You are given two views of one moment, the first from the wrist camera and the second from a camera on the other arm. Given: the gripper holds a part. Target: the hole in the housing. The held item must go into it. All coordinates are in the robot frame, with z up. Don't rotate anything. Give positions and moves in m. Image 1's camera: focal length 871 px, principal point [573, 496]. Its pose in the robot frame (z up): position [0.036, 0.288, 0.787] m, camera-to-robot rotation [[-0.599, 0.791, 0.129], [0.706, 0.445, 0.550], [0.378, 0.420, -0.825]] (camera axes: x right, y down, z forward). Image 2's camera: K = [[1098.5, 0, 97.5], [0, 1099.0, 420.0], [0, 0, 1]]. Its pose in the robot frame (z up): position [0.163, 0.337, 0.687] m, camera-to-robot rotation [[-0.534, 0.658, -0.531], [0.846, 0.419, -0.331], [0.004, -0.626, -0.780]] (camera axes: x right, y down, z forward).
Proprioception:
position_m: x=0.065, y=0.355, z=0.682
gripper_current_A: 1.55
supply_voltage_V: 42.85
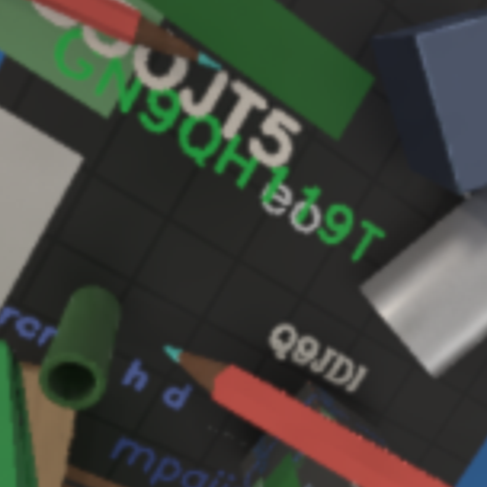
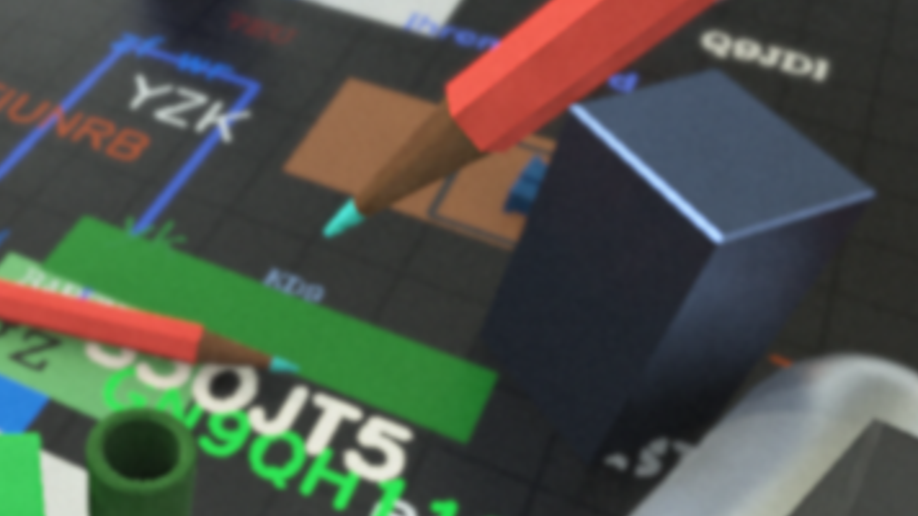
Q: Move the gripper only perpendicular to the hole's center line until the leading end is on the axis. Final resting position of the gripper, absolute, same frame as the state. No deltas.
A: x=0.085, y=0.346, z=0.682
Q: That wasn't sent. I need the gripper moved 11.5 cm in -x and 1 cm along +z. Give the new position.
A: x=-0.050, y=0.355, z=0.692
